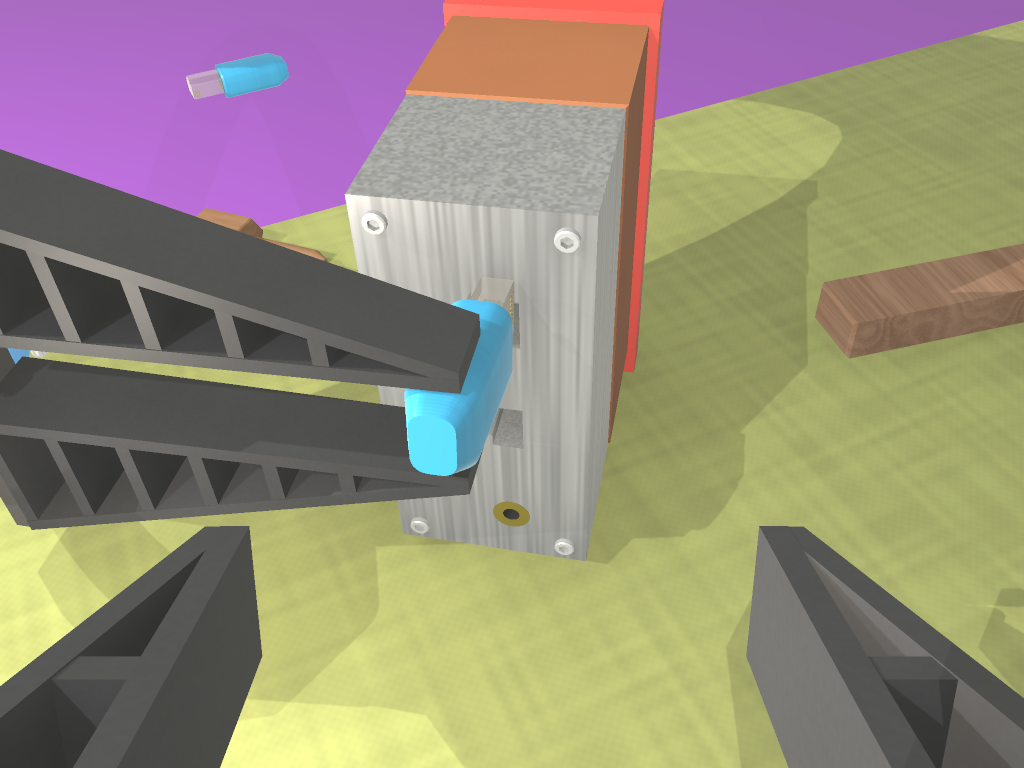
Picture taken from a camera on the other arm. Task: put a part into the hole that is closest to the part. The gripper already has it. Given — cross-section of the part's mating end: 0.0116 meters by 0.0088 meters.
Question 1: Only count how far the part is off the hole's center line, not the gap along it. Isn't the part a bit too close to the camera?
Yes
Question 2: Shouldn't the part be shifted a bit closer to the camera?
No
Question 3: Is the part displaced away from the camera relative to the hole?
No
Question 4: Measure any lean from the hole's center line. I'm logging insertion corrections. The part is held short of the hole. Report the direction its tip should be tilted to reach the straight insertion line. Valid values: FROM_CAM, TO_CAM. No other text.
TO_CAM
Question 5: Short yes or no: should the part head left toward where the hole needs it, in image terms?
No
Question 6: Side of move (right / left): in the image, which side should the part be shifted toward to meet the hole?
Right
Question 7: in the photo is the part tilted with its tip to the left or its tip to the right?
right
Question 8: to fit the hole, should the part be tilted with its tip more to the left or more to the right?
left
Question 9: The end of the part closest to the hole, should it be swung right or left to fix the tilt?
It should be swung left.
